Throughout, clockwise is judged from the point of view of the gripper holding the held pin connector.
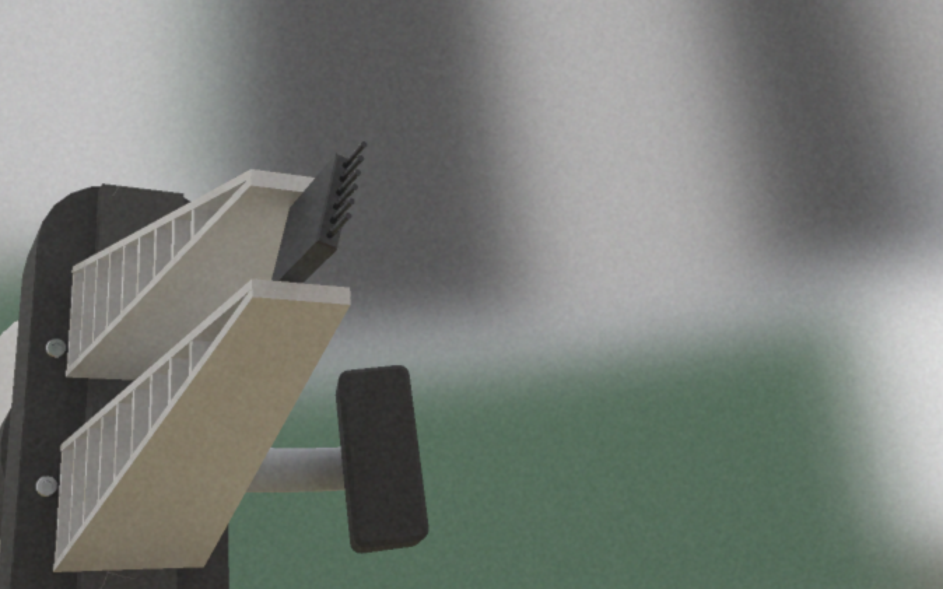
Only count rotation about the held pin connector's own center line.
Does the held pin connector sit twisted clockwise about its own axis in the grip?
No
